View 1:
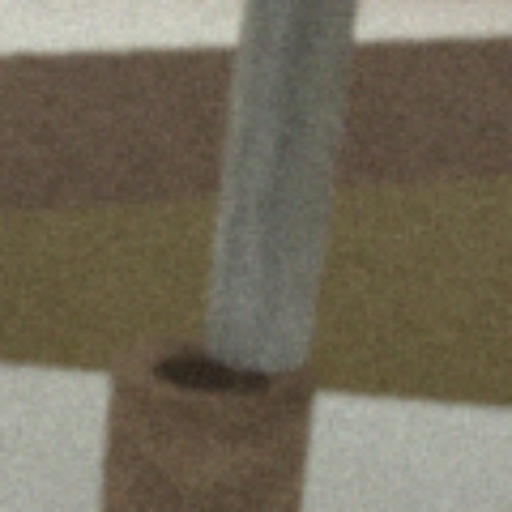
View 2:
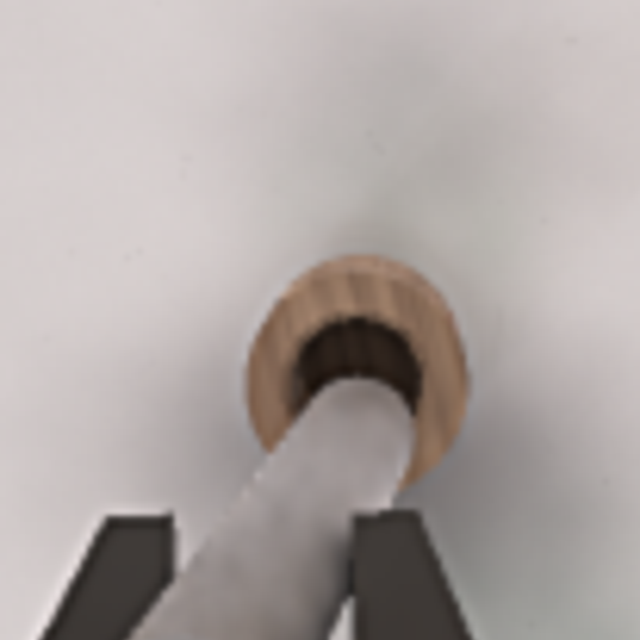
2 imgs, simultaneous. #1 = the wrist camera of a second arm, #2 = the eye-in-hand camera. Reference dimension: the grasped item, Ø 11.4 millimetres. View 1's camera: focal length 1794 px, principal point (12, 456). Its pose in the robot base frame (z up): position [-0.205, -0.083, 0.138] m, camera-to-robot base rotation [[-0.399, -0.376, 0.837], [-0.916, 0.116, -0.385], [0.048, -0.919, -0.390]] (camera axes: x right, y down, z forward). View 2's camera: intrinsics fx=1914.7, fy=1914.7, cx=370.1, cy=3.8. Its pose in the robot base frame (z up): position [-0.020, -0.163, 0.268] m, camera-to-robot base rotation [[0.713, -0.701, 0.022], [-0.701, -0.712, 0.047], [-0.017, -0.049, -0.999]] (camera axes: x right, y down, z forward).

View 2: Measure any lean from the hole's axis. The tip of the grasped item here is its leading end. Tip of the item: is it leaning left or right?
Right.
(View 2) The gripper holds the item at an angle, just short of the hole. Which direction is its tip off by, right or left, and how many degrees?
Right, 6 degrees
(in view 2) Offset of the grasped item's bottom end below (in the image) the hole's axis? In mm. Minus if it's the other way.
4.4
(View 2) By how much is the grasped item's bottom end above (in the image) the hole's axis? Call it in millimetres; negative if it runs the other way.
-4.4
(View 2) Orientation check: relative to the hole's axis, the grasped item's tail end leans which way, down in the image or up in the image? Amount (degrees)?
Down, 2 deg
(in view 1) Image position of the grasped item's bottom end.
(256, 347)
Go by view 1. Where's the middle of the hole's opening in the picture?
(213, 368)
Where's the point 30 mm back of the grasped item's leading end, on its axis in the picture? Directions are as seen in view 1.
(290, 81)
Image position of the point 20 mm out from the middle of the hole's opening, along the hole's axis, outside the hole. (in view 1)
(230, 191)
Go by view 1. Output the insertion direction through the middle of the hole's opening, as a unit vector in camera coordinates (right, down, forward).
[-0.05, 0.92, 0.39]
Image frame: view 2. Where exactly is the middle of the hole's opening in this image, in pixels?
(356, 384)
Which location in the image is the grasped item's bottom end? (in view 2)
(358, 434)
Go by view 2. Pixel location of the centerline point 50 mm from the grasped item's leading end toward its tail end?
(272, 579)
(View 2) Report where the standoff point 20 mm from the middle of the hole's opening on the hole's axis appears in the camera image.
(351, 417)
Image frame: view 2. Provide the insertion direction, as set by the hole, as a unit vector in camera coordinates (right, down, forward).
[0.02, 0.05, 1.00]
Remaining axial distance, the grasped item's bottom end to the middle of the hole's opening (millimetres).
3.1 mm
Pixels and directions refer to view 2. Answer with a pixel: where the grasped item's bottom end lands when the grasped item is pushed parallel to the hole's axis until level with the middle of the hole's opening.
(359, 429)
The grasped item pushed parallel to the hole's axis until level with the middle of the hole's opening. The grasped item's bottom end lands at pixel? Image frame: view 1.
(253, 374)
